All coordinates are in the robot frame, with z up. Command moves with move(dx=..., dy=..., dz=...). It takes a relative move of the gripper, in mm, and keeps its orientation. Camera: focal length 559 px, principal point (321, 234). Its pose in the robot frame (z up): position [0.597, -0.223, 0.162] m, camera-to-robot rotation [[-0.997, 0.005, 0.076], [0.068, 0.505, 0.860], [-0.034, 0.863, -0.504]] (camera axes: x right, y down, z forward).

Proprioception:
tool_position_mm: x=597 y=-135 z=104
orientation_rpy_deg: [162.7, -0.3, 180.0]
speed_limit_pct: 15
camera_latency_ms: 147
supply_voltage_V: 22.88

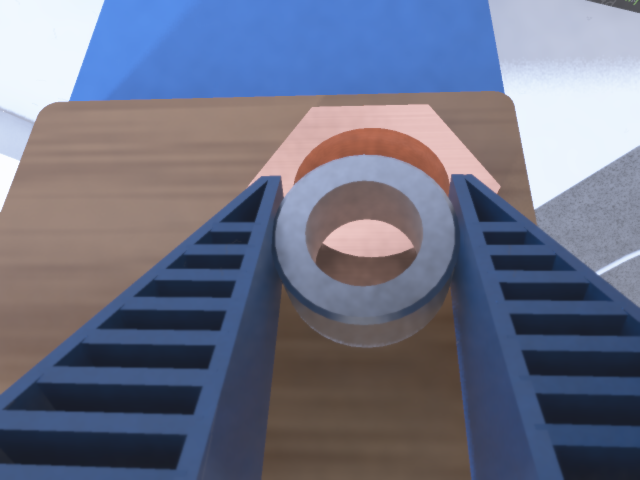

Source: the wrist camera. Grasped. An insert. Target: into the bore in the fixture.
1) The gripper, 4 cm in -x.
move(dx=-40, dy=0, dz=0)
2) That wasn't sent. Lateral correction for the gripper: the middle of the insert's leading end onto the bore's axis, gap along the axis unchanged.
move(dx=-1, dy=0, dz=-21)
